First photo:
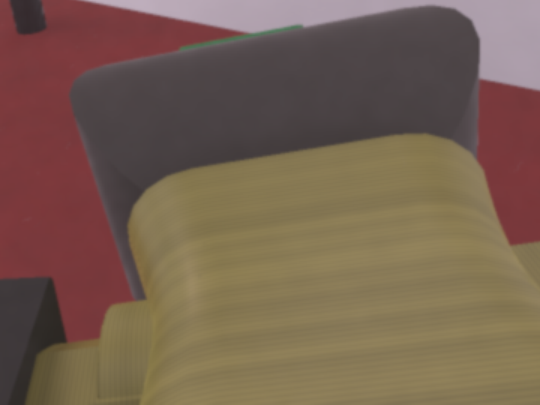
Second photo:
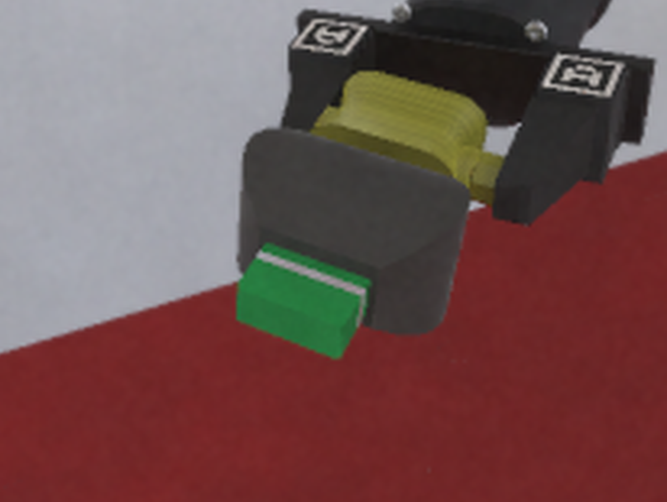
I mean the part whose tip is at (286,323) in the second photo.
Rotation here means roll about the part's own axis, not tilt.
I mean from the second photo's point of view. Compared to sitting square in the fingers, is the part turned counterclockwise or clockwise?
Clockwise
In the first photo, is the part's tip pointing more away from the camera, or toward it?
Away
